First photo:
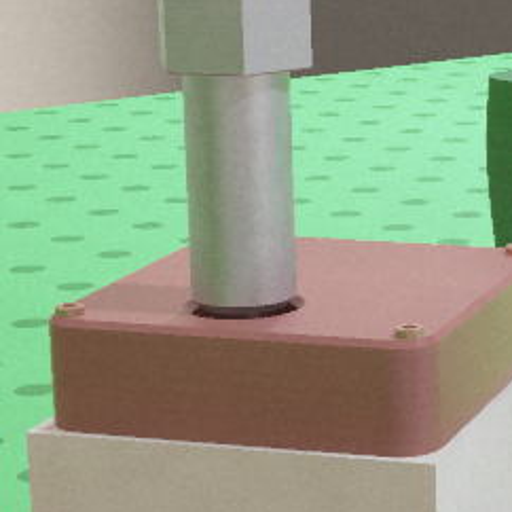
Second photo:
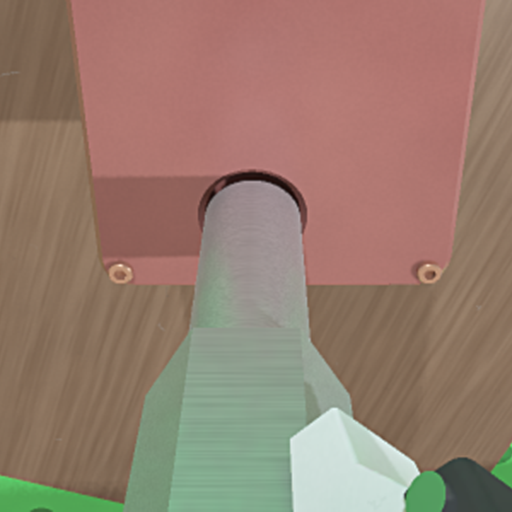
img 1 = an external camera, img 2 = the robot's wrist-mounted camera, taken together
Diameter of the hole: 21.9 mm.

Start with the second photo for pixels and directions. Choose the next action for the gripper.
It's lined up and straight, so push it straight in.
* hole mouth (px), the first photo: (244, 304)
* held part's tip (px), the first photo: (244, 303)
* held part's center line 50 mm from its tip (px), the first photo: (235, 64)
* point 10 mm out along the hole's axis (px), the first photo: (242, 257)
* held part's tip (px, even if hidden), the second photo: (252, 216)
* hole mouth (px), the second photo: (252, 216)
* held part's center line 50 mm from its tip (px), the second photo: (247, 395)
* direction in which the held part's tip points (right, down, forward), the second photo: [0.00, -0.41, 0.91]
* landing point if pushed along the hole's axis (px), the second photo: (252, 216)
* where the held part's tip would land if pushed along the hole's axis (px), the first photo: (244, 304)
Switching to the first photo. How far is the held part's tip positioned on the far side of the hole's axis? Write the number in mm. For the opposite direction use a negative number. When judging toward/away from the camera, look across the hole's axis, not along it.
0.1
